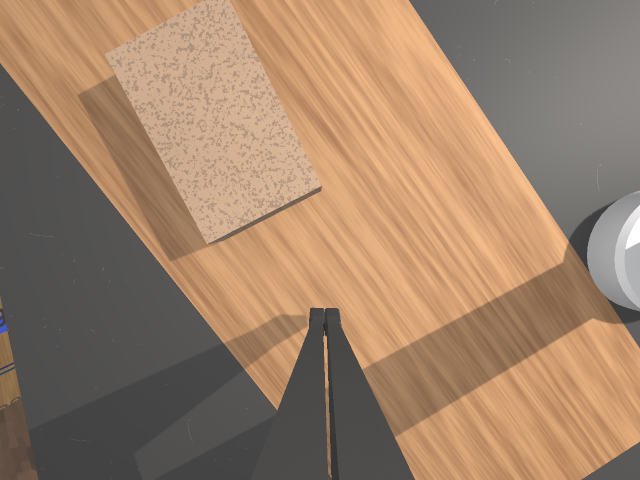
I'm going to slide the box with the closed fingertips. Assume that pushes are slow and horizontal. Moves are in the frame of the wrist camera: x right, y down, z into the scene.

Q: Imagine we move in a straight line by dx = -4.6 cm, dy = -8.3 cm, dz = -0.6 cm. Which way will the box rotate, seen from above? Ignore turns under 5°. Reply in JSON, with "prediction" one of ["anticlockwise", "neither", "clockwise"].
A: {"prediction": "neither"}

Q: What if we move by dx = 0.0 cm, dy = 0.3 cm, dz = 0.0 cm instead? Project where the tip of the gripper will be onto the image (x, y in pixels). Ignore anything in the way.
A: (324, 319)

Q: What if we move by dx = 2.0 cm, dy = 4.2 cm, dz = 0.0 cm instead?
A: (354, 376)

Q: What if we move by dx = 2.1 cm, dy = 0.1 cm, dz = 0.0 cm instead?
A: (355, 316)

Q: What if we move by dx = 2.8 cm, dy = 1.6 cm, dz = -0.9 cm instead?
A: (367, 343)
